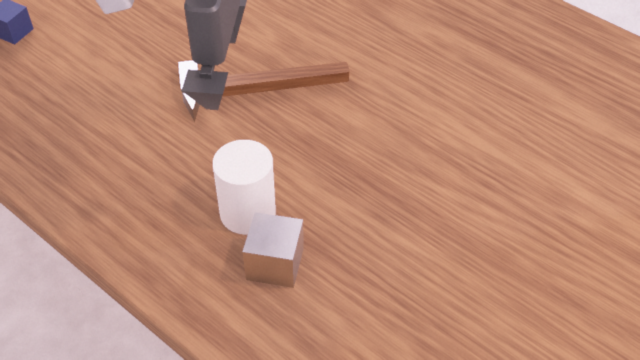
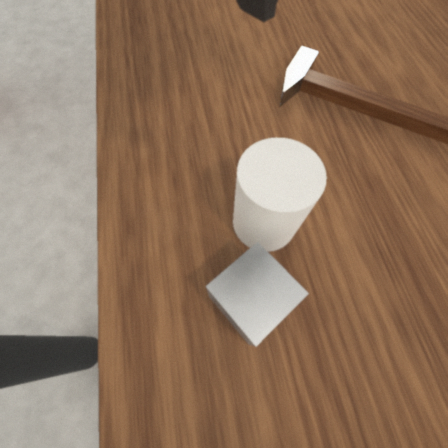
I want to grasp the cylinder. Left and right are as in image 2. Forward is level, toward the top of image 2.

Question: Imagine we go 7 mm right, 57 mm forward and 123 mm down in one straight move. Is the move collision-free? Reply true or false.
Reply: true
